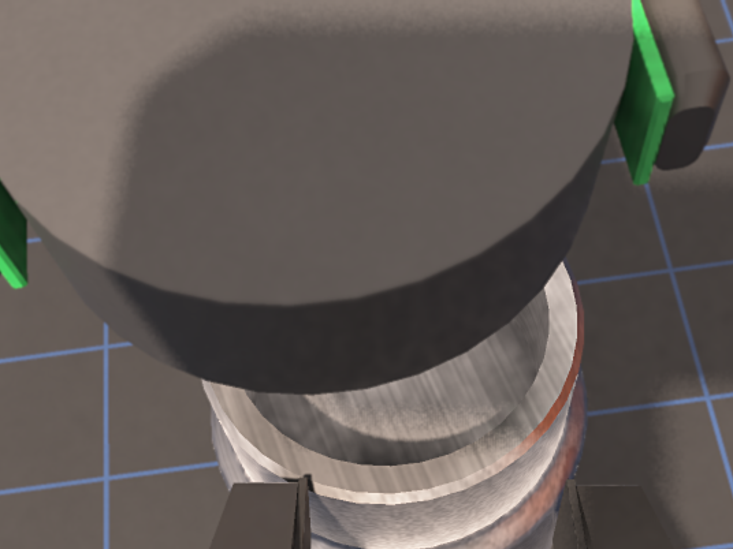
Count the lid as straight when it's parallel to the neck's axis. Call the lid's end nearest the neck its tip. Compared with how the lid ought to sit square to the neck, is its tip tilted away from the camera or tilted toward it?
Away from the camera

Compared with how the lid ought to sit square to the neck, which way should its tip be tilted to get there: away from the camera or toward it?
Toward it

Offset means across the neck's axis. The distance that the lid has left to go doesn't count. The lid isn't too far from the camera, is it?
Yes, it is.

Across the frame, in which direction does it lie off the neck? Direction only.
left

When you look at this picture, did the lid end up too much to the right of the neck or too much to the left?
left

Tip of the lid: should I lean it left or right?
Right.

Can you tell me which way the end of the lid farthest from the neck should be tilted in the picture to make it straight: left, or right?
Left

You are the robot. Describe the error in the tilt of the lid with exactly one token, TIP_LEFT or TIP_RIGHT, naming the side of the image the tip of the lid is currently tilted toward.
TIP_LEFT
